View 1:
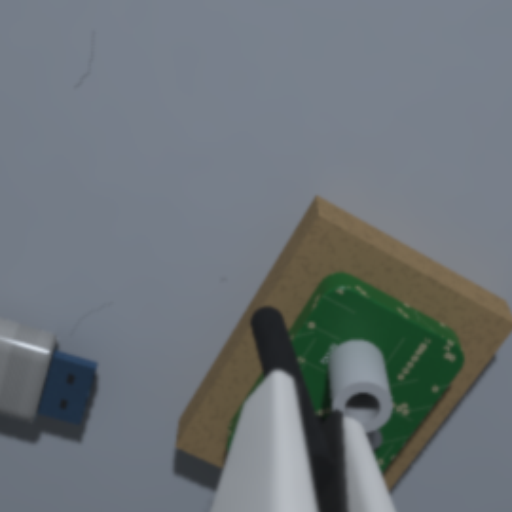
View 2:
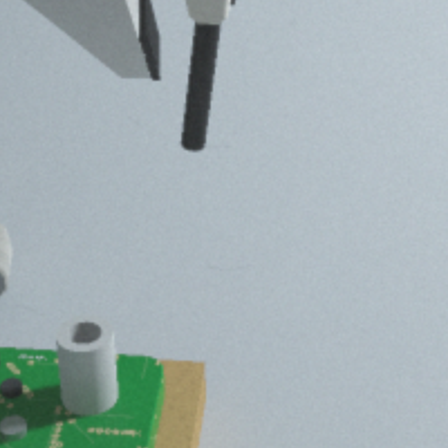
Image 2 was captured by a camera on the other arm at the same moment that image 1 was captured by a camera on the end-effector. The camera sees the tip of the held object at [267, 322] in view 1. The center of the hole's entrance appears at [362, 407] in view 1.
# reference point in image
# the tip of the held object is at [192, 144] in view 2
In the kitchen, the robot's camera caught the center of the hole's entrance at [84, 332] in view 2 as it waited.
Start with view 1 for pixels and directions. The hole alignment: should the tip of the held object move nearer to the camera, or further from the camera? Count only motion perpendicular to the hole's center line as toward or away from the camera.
further

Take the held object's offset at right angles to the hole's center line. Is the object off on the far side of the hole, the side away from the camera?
No

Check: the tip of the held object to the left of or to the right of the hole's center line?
left

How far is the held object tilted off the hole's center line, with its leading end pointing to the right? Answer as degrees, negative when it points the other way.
-7

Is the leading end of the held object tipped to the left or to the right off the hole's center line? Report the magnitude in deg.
7 degrees left

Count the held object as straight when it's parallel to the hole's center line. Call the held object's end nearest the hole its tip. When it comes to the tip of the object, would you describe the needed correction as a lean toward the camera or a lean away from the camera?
Toward

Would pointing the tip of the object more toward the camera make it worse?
No
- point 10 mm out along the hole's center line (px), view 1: [367, 439]
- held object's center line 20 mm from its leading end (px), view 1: [285, 383]
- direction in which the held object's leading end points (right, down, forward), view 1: [-0.14, -0.46, 0.87]
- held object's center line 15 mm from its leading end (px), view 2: [201, 77]
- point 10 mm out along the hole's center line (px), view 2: [80, 289]
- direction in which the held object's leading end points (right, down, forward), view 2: [-0.12, 0.80, 0.59]
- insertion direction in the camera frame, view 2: [0.00, 0.85, 0.53]
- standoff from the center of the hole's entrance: 23.8 mm
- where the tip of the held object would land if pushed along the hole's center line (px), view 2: [194, 246]
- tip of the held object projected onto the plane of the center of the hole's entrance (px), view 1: [267, 254]

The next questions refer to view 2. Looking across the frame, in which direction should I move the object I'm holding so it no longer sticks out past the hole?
To the left.

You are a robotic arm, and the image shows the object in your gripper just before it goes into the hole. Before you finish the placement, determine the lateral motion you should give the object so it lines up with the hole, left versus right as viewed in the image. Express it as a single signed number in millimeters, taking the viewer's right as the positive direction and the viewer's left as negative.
-21.8 mm
